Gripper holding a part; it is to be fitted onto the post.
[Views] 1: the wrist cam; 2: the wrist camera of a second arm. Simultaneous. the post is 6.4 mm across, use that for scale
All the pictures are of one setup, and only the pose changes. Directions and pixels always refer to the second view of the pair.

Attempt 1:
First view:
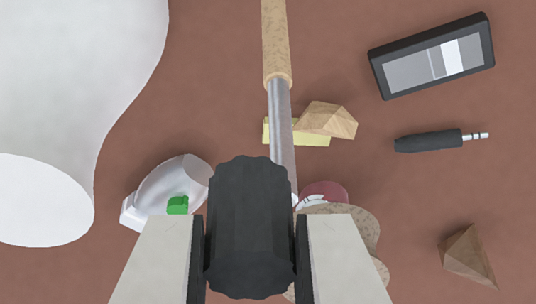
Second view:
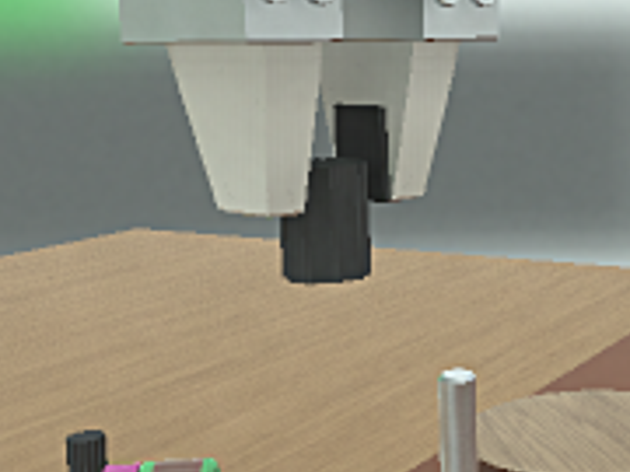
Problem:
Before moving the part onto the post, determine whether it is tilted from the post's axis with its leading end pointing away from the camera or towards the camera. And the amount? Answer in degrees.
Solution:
0 degrees

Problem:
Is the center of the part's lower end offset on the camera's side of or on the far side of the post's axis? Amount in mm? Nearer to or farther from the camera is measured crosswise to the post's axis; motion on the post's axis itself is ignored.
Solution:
far side, 14.3 mm

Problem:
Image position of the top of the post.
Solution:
(456, 373)

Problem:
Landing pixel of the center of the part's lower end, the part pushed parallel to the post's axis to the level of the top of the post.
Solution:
(330, 358)

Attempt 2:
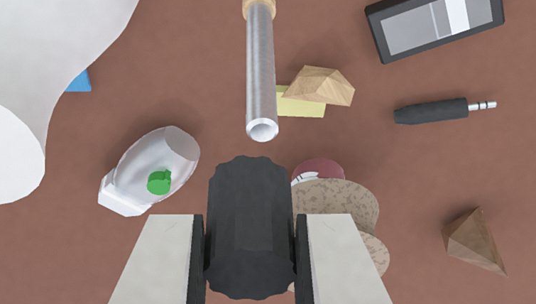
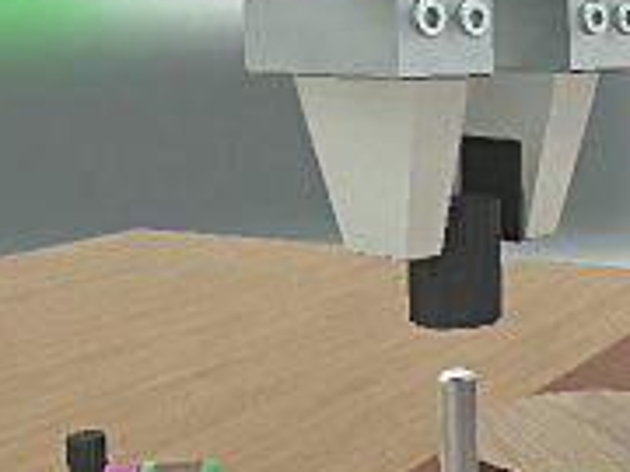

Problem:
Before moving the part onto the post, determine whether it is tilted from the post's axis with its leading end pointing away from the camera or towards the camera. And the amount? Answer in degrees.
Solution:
0 degrees

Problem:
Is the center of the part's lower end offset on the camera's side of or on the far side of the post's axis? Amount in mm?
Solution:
camera's side, 4.0 mm

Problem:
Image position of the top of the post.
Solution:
(456, 373)

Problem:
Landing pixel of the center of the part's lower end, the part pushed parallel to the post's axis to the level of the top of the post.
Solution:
(457, 380)

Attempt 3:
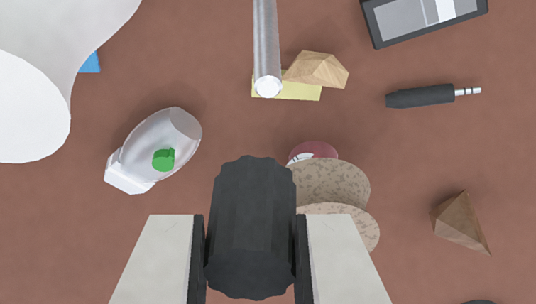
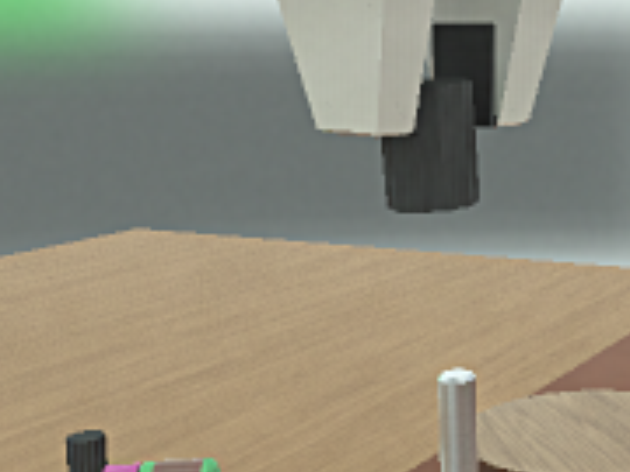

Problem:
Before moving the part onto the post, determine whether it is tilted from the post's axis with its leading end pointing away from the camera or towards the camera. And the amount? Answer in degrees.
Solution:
away, 2 degrees

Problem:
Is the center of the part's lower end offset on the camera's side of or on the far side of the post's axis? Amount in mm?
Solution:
camera's side, 1.4 mm

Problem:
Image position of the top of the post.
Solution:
(456, 373)

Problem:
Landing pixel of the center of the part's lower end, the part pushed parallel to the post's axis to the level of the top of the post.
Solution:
(438, 376)

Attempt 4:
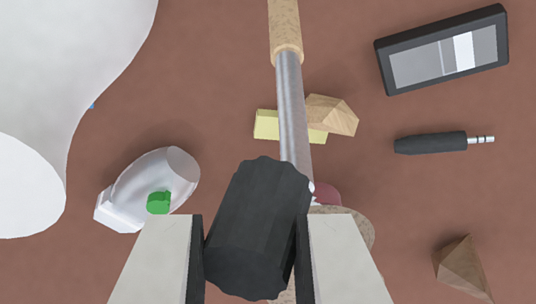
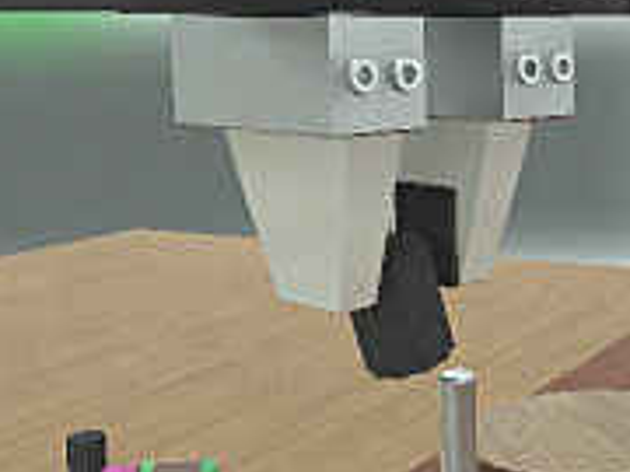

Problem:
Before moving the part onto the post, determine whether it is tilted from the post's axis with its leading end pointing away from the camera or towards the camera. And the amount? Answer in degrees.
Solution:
away, 11 degrees

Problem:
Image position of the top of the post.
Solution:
(456, 373)

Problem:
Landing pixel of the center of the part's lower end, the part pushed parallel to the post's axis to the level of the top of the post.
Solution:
(411, 375)
